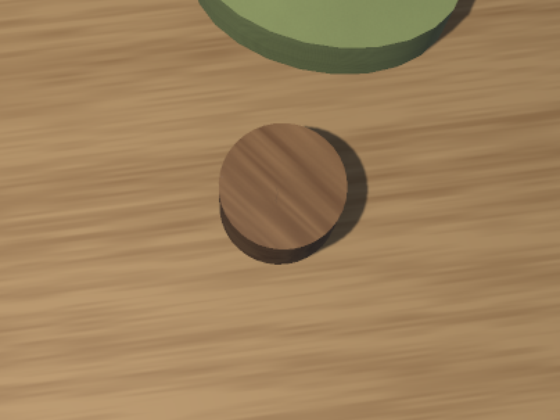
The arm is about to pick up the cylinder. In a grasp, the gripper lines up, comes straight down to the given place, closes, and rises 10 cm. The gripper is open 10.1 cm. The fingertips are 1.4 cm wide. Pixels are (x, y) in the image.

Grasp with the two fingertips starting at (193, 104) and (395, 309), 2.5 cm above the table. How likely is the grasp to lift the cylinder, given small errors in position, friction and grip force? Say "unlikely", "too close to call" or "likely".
likely
